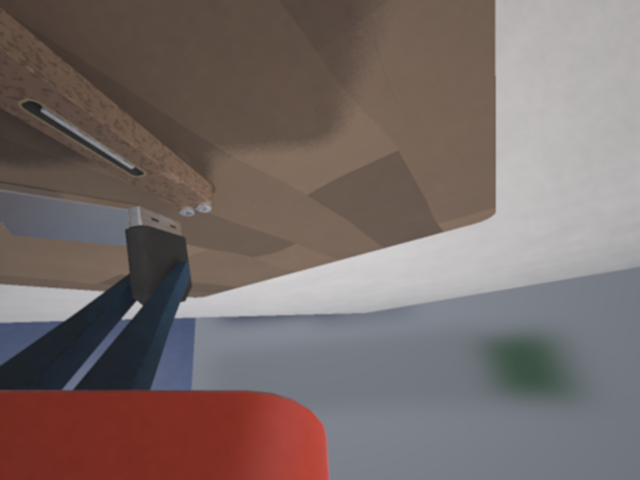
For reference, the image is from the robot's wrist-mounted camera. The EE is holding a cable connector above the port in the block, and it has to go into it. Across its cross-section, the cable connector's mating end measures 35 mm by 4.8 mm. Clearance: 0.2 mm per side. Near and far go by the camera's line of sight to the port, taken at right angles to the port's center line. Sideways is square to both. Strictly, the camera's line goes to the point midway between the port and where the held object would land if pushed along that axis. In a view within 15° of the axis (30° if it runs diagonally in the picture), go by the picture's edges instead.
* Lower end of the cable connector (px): [157, 216]
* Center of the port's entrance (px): [93, 145]
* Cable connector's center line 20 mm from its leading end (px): [163, 263]
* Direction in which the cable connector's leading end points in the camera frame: [-0.19, -0.97, 0.12]
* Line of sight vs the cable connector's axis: 75°
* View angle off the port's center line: 55°
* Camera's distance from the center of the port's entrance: 11.1 cm

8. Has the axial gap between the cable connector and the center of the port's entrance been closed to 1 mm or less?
No
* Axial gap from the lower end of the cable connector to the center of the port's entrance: 10 mm
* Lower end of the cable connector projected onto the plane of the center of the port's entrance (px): [160, 195]

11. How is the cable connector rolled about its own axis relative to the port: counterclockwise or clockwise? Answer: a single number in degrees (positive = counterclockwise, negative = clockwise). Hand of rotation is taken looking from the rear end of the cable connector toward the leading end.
-17

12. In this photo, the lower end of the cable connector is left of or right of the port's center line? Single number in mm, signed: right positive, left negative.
23

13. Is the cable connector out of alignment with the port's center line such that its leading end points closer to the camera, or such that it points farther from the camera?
Closer

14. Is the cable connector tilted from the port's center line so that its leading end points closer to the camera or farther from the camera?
Closer

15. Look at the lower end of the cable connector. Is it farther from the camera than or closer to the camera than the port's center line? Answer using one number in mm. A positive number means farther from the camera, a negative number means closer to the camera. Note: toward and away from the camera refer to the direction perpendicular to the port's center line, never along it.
23

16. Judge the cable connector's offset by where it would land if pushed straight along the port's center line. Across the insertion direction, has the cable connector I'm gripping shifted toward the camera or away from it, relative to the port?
It has shifted away from the camera.

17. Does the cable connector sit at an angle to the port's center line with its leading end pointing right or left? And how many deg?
Left, 13°

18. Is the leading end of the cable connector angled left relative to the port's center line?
Yes
